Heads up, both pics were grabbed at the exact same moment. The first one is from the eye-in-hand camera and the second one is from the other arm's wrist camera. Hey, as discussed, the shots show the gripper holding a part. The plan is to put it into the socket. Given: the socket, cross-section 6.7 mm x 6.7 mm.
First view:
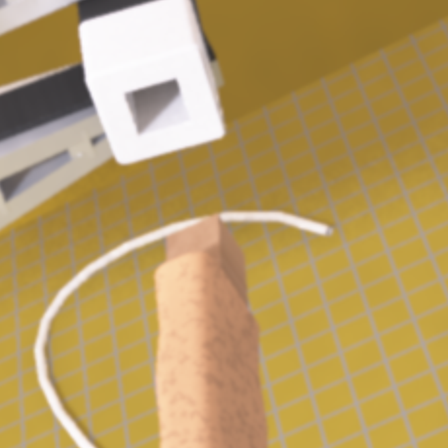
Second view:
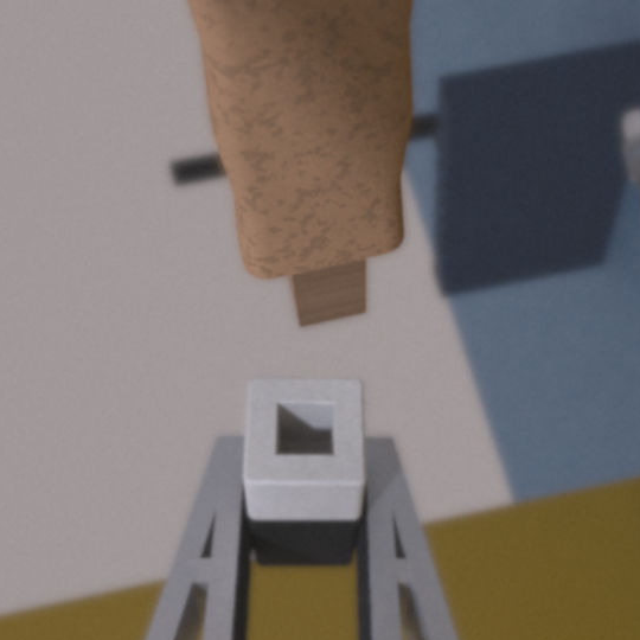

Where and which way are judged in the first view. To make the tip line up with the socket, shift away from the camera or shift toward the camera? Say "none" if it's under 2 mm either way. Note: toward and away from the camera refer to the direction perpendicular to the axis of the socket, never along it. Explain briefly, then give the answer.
The first view: tip at (205, 243), socket at (158, 108)
The second view: tip at (325, 293), socket at (305, 427)
Let g be the gap along the axis, d the offset away from the first view's camera, and s the offset to the right in the first view
s ≈ 2.5 mm
In the first view it looks 15.5 mm out along the axis: 0.59 g + 0.81 d - 0.01 s = 15.5
In the second view it looks 1.7 mm across the axis (right is positive): 0.99 d + 0.12 s = 1.7
Solving: g = 24.4 mm, d = 1.4 mm
Final answer: none

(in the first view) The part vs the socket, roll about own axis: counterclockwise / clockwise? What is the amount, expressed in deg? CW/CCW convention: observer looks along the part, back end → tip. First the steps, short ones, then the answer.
Across its tip, its midline runs from (180, 254) to (231, 232)
Matched to the socket, that would run from (177, 249) to (233, 237)
So it's rolled about 13° counterclockwise
Final answer: Counterclockwise, 13°

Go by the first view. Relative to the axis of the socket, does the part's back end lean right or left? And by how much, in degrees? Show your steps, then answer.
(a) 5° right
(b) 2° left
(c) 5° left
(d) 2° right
Tip at (205, 243)
30 mm back along its center line: (214, 434)
If it were straight, that would be at (244, 441)
The difference has a component of 28.4 px left
At about 10.16 px/mm, that's 28.4 / 10.16 = 2.8 mm
Its back end leans asin(2.8 / 30) = 5° that way, so its tip points right
Final answer: c

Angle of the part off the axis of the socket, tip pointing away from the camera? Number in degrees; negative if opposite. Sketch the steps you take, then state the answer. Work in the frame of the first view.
If it were straight, the part would be seen about 41° from end-on
It's seen about 38° from end-on
Its back end leans 41 - 38 = 3° toward the camera, so its tip points away from the camera
Final answer: 3
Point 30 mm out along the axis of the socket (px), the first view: (188, 271)
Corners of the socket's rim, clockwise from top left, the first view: (123, 93), (177, 78), (191, 122), (139, 136)
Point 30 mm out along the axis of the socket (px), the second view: (307, 278)
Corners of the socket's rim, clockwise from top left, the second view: (278, 402), (334, 402), (334, 454), (276, 453)
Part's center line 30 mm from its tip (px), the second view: (307, 69)
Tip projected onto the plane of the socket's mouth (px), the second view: (320, 410)
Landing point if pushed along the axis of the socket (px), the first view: (180, 114)

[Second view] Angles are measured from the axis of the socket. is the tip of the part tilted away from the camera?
yes

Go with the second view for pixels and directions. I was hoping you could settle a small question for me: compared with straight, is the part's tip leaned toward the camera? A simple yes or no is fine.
No
